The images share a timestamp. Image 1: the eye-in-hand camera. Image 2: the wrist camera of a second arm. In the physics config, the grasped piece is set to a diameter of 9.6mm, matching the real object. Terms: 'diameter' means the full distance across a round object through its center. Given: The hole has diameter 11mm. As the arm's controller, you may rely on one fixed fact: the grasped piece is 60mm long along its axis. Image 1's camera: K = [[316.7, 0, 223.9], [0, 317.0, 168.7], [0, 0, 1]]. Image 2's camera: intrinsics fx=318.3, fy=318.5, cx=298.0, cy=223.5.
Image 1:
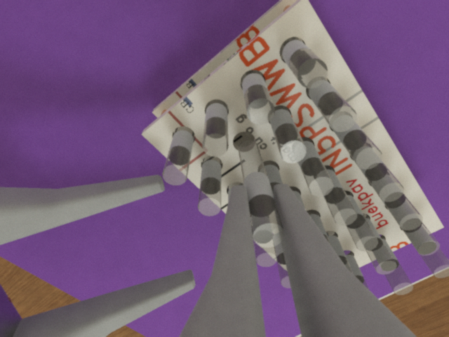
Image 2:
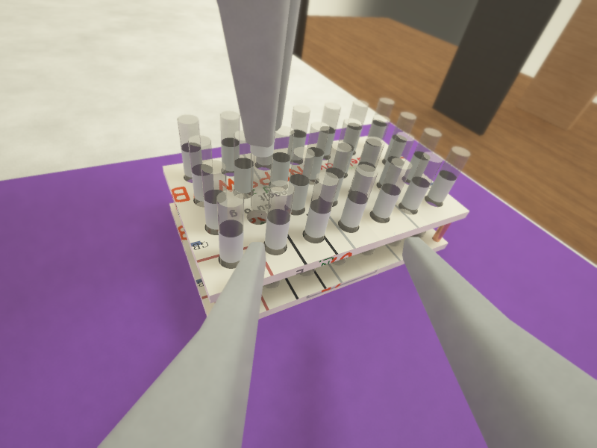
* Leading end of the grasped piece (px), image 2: (260,207)
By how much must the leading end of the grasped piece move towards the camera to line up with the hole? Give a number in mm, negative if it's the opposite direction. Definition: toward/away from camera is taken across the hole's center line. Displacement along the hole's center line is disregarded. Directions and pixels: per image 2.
1
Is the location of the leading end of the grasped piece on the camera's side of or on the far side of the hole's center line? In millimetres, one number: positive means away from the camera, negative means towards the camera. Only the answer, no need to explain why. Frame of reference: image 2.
1
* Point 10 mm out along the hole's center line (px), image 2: (259,201)
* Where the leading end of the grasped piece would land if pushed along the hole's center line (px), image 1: (247,143)
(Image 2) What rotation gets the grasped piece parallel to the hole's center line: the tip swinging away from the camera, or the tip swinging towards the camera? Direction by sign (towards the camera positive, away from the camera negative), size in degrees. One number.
-2.4
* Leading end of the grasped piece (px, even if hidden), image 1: (248,148)
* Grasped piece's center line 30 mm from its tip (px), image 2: (262,151)
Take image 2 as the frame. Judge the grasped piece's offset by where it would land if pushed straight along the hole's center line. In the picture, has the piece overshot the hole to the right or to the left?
It has overshot to the right.
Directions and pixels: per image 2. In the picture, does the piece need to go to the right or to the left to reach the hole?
It needs to go to the left.
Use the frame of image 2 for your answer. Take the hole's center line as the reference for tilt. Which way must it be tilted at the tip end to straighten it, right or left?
left
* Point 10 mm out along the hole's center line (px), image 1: (245,152)
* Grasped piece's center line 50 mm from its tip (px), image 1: (263,214)
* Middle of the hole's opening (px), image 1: (244,142)
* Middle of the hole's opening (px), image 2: (258,217)
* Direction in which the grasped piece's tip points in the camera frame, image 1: [-0.04, -0.49, 0.87]
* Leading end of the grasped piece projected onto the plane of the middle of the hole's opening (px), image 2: (260,215)
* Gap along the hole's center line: 5 mm
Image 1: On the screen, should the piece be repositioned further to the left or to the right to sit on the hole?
It should be repositioned further to the left.
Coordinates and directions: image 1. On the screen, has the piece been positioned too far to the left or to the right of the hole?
It has been positioned too far to the right.
